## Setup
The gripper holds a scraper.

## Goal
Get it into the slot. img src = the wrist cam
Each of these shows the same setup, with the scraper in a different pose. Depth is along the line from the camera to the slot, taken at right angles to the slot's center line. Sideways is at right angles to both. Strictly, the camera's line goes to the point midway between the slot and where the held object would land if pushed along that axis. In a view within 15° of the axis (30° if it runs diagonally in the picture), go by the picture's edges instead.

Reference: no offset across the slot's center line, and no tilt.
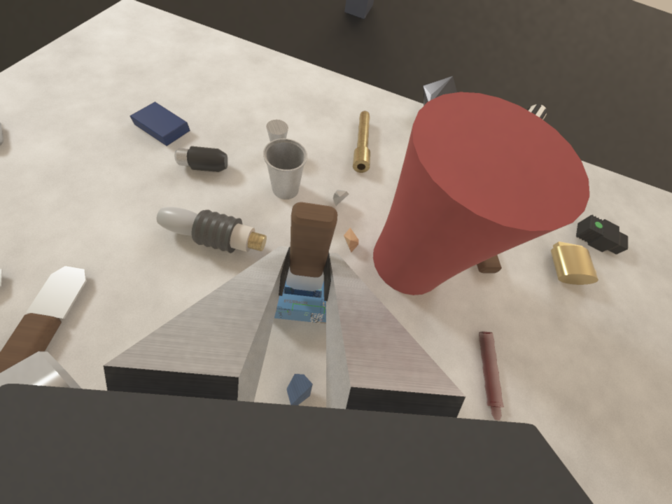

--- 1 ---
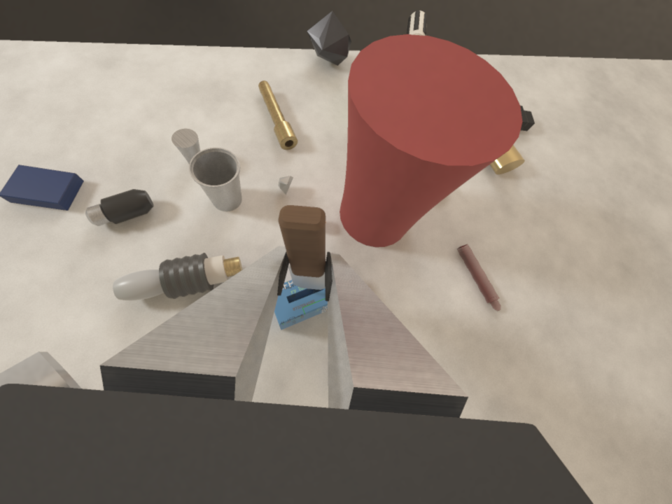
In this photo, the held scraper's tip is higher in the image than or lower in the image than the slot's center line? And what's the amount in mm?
1.9 mm higher

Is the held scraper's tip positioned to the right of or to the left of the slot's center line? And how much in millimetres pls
3.8 mm right

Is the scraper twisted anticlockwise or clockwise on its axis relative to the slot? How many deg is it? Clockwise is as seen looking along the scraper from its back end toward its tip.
29° clockwise

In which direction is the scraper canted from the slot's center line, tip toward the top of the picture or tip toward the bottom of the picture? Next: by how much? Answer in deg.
3° down
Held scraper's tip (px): [311, 288]
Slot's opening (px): [305, 293]
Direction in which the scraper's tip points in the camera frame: [-0.04, 0.44, 0.90]

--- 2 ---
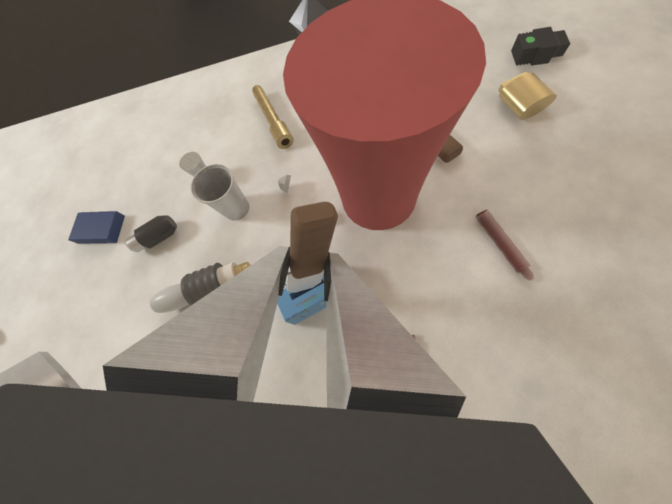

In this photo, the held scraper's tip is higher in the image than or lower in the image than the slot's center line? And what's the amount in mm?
3.4 mm lower

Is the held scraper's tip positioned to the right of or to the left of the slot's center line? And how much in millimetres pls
0.5 mm right

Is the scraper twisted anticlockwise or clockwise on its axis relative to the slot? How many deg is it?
8° clockwise

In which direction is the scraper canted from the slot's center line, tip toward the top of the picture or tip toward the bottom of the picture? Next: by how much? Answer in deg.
8° down
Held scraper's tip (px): [303, 289]
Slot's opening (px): [306, 288]
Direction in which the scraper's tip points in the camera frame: [-0.15, 0.46, 0.88]

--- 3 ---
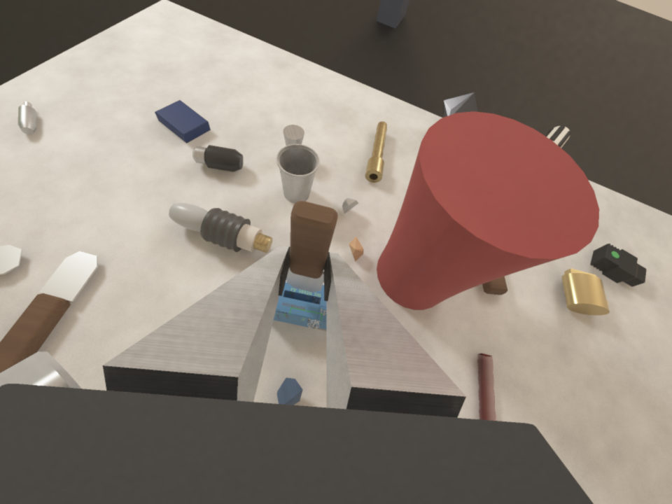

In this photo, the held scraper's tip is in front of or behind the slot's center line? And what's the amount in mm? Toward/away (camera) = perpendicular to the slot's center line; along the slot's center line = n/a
2.6 mm behind

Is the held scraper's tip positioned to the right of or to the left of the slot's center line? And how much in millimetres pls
0.1 mm right

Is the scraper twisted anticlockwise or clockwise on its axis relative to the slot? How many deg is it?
2° clockwise

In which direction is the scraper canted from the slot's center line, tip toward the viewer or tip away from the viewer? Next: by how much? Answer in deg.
0°
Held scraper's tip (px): [303, 289]
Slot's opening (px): [302, 297]
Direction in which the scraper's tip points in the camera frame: [-0.15, 0.46, 0.88]

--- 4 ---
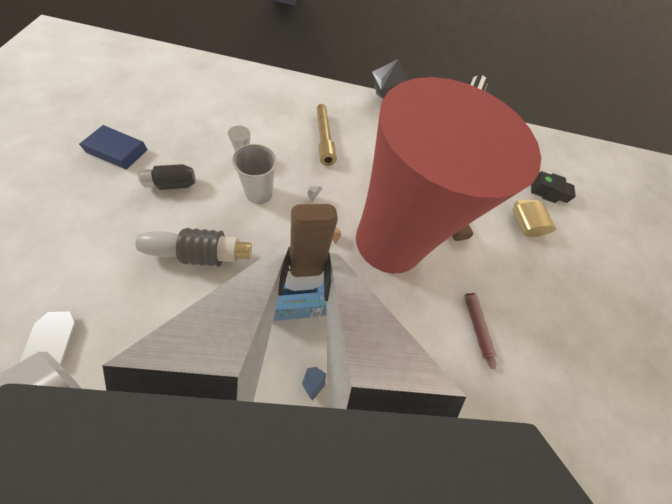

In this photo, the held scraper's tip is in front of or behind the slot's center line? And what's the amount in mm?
3.5 mm in front

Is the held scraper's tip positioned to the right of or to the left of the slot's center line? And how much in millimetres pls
2.6 mm right

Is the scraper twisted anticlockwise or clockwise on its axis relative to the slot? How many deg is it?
0°

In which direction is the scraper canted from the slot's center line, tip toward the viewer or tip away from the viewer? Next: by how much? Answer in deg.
0°
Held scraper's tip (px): [303, 289]
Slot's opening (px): [299, 290]
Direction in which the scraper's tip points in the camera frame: [-0.15, 0.46, 0.88]

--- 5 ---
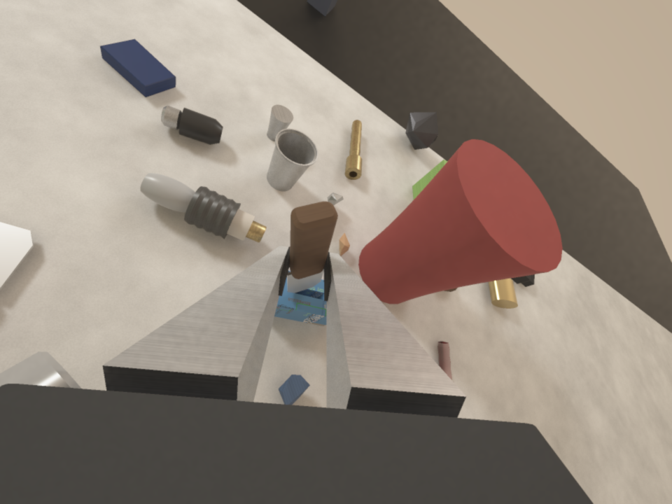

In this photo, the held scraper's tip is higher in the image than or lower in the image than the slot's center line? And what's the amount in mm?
0.9 mm higher

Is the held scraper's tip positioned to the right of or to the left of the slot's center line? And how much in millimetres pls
3.3 mm left

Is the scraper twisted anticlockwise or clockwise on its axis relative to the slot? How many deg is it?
26° anticlockwise

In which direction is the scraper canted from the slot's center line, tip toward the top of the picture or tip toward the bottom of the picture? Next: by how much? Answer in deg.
1° down
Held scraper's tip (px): [303, 289]
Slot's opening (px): [306, 292]
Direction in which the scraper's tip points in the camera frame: [-0.15, 0.46, 0.88]

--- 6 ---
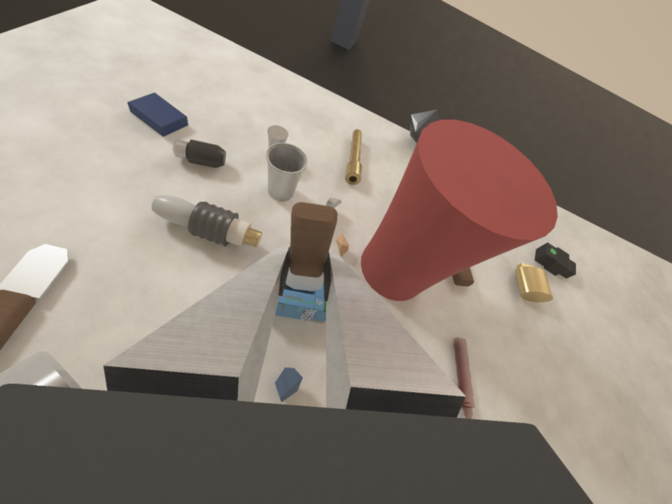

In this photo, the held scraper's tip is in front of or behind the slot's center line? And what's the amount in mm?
4.4 mm in front

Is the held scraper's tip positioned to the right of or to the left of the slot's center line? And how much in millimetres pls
4.1 mm right

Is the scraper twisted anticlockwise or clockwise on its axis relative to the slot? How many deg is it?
1° anticlockwise

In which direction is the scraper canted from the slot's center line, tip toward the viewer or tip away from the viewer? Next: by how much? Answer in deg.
6° away
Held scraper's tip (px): [303, 289]
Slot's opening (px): [297, 288]
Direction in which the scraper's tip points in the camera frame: [-0.15, 0.46, 0.88]

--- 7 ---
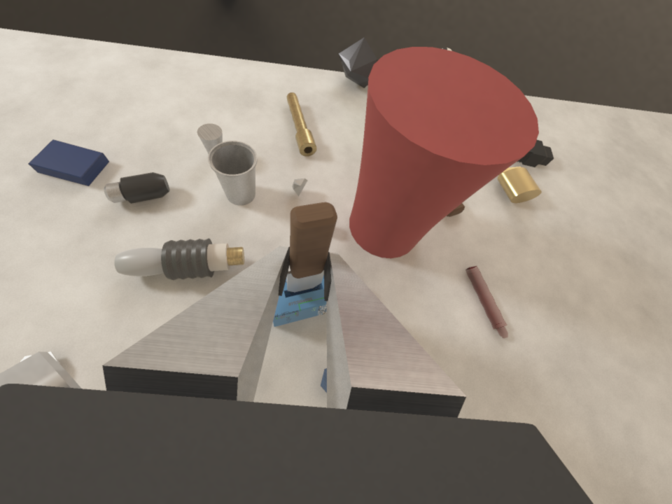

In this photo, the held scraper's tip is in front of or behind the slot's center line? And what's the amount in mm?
0.0 mm

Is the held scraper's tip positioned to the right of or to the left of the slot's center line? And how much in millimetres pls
0.0 mm

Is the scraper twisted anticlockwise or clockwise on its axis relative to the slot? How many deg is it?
0°

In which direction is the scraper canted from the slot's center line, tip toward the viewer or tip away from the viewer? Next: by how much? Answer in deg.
0°
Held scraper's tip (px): [303, 289]
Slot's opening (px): [303, 289]
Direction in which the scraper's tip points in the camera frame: [-0.14, 0.46, 0.88]
